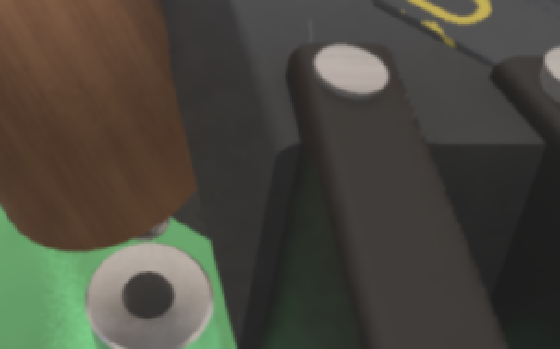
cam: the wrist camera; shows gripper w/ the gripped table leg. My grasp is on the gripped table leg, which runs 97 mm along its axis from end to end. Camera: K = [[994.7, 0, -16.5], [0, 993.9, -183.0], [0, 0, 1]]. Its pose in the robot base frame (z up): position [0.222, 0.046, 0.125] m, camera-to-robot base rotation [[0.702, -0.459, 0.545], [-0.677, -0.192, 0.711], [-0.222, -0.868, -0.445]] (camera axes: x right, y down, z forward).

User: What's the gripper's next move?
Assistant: Tilt the gripped table leg's rear end 14° right, pivoting on its tip. Move the gripped table leg 2 mm left and 3 mm to the near side. Then guide it straight in.

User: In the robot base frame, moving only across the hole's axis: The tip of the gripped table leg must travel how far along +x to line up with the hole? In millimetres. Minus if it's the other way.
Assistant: -4

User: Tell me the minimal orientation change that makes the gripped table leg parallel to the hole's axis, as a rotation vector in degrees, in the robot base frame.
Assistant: [10, 9, 0]

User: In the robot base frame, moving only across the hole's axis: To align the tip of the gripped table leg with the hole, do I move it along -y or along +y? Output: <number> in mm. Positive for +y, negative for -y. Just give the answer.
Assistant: -1

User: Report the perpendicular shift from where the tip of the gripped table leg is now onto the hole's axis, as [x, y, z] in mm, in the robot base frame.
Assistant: [-3.5, -0.9, 0.0]

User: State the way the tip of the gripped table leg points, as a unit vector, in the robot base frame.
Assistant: [0.16, -0.17, -0.97]
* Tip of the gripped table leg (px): (149, 221)
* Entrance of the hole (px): (147, 294)
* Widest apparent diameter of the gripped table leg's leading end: 48 px
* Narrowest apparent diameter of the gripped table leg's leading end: 38 px
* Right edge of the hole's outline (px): (173, 290)
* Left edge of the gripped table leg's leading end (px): (126, 229)
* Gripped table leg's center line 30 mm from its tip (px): (43, 43)
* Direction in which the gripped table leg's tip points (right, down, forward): [0.45, 0.80, 0.40]
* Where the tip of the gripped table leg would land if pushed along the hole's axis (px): (159, 270)
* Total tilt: 14°
